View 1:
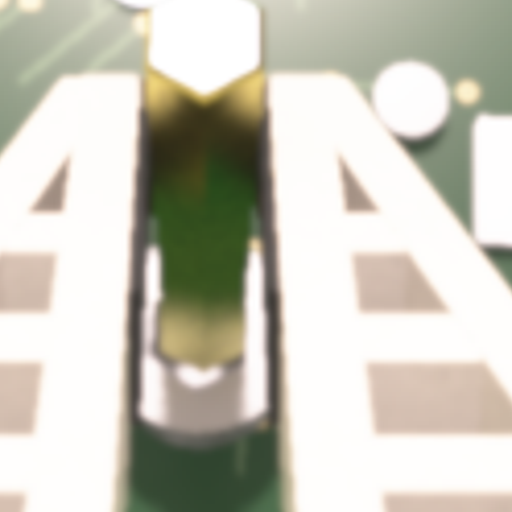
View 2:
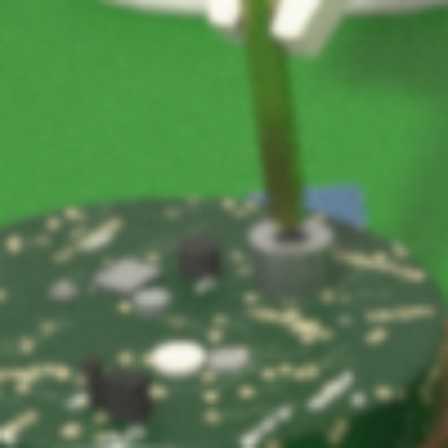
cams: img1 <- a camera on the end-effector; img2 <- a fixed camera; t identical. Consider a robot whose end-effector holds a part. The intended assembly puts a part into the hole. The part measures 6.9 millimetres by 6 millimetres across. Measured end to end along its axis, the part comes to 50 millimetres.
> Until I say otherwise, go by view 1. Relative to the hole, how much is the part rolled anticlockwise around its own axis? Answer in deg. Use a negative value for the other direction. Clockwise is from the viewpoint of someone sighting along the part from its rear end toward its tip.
4
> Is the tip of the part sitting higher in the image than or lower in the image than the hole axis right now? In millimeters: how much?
0 mm
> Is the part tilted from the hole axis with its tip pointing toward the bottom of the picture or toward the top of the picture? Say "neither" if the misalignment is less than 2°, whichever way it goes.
down
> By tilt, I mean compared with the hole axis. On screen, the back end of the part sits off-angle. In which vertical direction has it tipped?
Up
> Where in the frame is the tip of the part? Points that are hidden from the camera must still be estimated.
(203, 328)
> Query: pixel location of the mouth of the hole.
(199, 332)
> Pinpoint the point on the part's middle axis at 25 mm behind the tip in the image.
(203, 209)
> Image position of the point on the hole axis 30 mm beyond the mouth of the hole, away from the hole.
(197, 248)
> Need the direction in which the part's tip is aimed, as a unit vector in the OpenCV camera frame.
[0.00, 0.51, 0.86]
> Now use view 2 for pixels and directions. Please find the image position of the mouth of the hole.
(290, 235)
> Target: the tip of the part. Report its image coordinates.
(289, 221)
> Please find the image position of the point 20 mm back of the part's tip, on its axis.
(275, 118)
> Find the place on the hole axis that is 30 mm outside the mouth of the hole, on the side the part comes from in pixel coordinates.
(281, 71)
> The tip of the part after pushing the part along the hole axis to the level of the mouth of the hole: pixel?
(289, 235)
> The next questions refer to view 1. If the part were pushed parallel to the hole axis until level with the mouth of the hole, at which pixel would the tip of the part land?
(203, 334)
